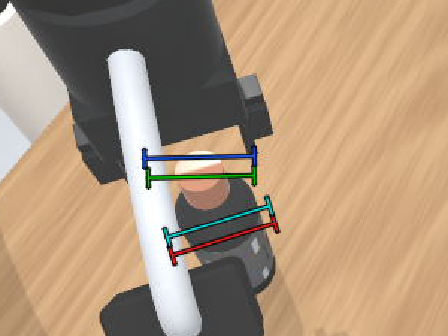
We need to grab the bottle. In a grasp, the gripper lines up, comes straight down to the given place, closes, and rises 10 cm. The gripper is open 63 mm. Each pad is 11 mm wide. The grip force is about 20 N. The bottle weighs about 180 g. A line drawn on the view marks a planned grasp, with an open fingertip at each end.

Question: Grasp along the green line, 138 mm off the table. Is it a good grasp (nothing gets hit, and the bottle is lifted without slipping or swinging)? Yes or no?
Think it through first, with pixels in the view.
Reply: Open fingertips: [148, 177] and [254, 175]
Way in: clear.
The fingers overlap it by 8 mm from their tips.
Width at the pads: 27 mm
Once gripped, the pads press on it head-on.
Weight: about 180 g
Center of mass: [227, 233], 1 mm horizontally from the middle of where it's gripped
The pads can hold that.
Answer: Yes
